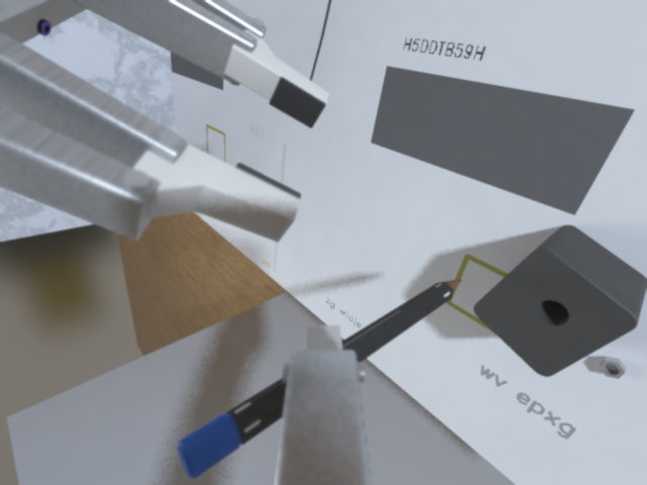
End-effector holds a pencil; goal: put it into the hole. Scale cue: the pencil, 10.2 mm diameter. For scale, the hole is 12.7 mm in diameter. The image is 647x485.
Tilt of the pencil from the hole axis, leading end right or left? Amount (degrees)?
Right, 3°

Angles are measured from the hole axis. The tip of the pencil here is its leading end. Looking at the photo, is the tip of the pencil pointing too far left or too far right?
It's pointing too far right.

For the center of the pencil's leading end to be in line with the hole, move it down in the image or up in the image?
Down
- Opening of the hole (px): (552, 312)
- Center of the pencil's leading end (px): (460, 279)
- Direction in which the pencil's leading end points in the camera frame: [0.75, -0.26, 0.61]
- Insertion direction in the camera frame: [0.71, -0.26, 0.65]
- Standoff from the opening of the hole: 9.0 mm
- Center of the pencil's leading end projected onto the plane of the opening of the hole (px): (467, 274)
